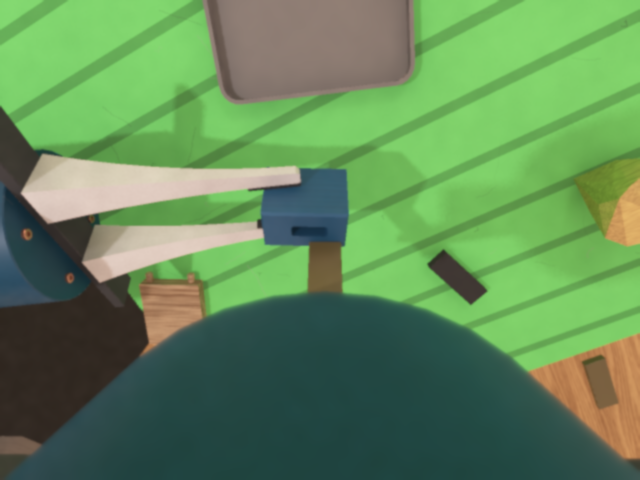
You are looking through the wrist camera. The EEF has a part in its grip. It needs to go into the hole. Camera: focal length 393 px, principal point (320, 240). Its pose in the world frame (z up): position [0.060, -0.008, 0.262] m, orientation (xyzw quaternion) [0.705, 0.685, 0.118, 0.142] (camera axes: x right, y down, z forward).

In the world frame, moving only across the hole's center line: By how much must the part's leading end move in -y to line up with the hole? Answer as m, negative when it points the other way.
0.0071
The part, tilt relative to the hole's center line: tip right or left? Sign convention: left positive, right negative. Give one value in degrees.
0
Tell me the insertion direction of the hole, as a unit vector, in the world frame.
[-0.49, 0.00, -0.87]
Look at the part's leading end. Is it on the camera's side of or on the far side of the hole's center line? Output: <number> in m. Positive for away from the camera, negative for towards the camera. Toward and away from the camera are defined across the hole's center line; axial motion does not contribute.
0.0095
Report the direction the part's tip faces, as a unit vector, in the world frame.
[-0.49, 0.00, -0.87]
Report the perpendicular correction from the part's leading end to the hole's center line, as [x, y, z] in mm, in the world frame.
[-8.7, -7.1, 4.9]
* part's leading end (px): (325, 244)
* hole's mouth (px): (309, 231)
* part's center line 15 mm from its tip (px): (325, 269)
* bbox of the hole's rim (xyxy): [290, 226, 327, 236]
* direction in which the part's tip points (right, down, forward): [0.01, -0.77, 0.63]
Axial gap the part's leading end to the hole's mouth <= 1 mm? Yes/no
yes
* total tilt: 0 deg
